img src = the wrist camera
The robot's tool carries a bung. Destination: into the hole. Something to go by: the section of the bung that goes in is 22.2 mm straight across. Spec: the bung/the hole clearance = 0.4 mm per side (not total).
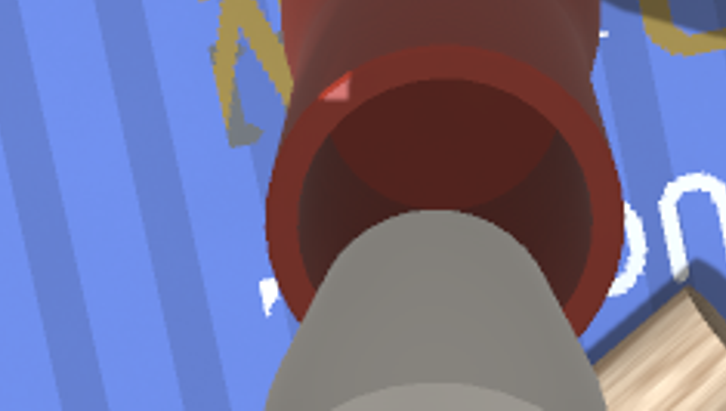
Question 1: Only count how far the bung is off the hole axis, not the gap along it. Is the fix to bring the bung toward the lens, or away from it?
Toward the lens, 3.8 mm.
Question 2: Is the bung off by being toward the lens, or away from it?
Away from the lens, 3.8 mm.
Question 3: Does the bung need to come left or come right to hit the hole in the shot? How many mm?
Right, 0.8 mm
